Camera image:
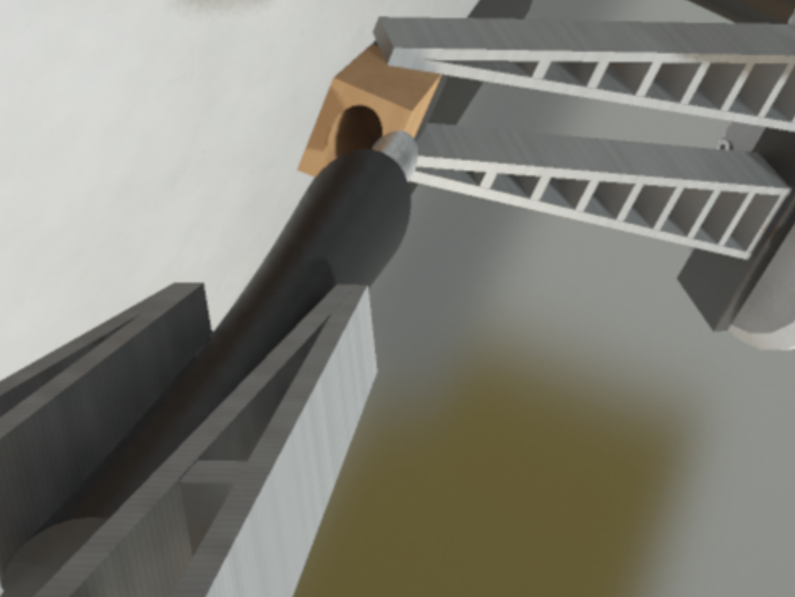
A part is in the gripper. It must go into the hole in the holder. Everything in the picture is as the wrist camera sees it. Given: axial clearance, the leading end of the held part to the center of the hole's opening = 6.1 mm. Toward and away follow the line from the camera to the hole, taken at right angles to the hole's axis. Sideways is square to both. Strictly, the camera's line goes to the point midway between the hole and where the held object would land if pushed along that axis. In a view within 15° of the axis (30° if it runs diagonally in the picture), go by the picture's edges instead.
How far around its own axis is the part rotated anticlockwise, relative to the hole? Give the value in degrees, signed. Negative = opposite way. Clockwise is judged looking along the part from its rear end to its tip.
-2
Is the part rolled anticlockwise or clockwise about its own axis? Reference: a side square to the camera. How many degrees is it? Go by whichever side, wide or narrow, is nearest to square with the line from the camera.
anticlockwise, 7°
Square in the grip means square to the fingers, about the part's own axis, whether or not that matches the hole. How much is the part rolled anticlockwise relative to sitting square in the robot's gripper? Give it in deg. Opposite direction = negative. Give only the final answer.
-29
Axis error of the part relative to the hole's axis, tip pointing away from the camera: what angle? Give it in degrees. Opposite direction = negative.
-8
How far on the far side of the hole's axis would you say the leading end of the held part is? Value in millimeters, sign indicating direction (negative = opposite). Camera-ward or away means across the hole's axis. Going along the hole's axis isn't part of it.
-5
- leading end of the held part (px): (393, 159)
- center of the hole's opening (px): (353, 141)
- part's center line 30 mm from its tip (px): (276, 334)
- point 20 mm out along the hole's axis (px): (285, 218)
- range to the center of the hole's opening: 12.3 cm
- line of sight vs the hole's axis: 34°
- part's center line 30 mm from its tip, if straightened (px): (286, 304)
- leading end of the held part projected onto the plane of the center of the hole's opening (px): (408, 139)
